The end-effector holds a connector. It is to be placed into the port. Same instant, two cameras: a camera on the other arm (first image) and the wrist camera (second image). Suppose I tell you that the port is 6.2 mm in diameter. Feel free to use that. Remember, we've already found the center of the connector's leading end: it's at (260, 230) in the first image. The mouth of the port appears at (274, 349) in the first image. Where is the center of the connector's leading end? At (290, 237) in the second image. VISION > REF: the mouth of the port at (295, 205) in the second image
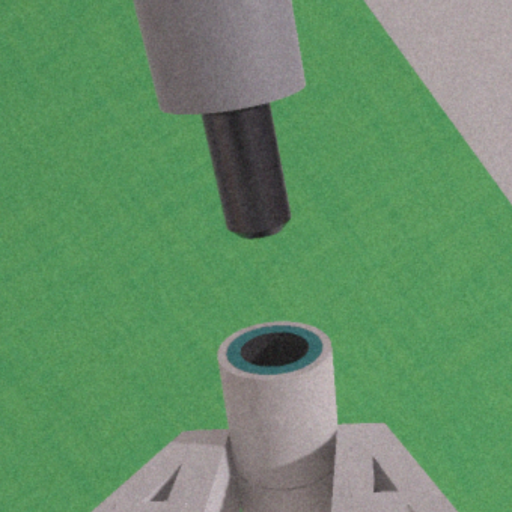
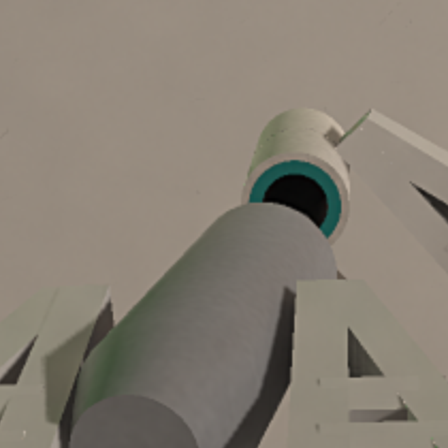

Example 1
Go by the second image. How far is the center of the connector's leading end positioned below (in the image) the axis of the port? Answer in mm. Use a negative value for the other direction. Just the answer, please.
0
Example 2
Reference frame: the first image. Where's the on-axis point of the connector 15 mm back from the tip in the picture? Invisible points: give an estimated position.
(221, 40)
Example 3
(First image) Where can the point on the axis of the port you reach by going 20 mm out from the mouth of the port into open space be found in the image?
(249, 129)
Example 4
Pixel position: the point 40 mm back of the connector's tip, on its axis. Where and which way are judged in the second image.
(171, 406)
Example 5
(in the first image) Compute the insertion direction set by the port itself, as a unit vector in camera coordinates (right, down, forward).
[0.02, 0.80, 0.59]
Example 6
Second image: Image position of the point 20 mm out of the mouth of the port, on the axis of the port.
(286, 264)
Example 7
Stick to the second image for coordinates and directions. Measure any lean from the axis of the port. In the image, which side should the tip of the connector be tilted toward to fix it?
Left
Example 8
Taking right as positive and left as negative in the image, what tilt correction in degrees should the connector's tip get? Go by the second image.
-8°
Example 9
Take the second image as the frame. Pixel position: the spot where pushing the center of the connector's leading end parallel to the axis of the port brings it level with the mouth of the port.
(295, 206)
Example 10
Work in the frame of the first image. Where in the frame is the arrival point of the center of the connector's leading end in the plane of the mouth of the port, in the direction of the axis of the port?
(274, 349)
